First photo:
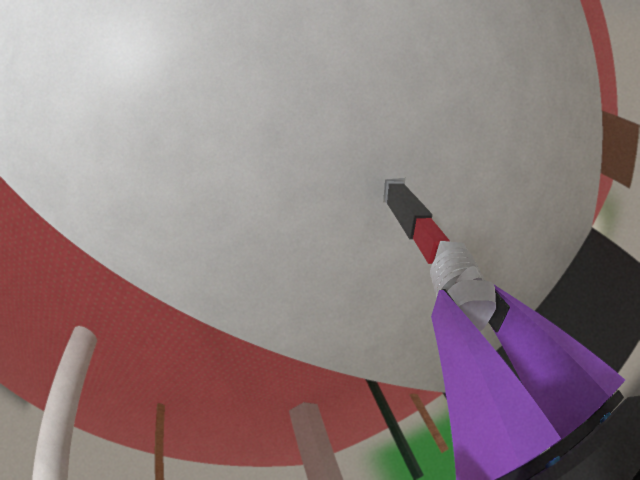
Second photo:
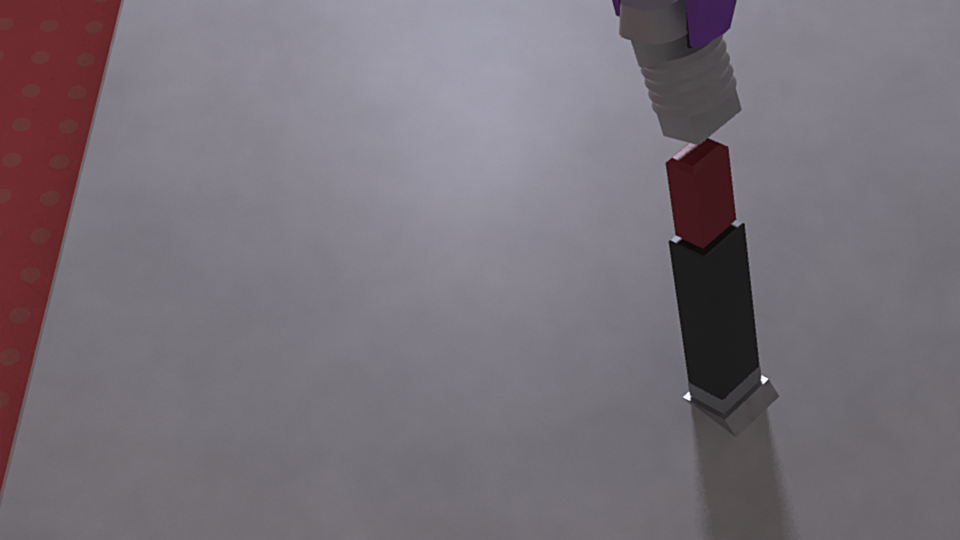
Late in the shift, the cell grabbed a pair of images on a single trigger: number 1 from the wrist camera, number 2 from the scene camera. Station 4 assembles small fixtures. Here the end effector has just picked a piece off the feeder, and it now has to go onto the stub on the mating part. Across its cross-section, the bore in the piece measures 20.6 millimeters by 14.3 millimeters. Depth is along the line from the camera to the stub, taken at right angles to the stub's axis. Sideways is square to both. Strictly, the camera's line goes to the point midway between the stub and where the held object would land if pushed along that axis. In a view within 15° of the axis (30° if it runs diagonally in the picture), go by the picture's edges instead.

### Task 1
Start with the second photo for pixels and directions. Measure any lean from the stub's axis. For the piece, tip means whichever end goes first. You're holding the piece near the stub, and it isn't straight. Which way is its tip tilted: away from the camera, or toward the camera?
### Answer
toward

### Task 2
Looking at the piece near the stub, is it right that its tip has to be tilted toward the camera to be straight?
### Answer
No

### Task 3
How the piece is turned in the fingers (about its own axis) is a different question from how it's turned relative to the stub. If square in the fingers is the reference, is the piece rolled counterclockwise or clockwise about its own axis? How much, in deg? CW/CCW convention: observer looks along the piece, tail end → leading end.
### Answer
0°

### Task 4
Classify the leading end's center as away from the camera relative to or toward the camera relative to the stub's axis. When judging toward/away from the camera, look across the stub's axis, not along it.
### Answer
Away

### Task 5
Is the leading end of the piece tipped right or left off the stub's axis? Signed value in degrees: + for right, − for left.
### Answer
8

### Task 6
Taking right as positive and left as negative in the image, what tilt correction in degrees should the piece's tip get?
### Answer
-8°

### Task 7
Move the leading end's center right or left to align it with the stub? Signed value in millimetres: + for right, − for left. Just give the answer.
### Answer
-3.5
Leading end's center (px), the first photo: [447, 256]
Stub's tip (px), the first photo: [440, 254]
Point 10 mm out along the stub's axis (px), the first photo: [445, 262]
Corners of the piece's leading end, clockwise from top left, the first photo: [440, 240], [464, 242], [454, 271], [431, 270]
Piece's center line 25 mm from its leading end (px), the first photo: [457, 280]
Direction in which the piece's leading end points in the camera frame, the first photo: [0.18, -0.51, 0.84]
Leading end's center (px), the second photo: [702, 122]
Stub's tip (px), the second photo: [696, 150]
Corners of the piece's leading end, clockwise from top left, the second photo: [661, 136], [706, 100], [743, 109], [698, 145]
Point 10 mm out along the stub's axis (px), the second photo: [693, 129]
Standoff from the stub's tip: 10.0 mm
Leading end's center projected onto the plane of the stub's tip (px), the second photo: [705, 144]
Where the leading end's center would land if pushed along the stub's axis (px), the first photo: [442, 248]
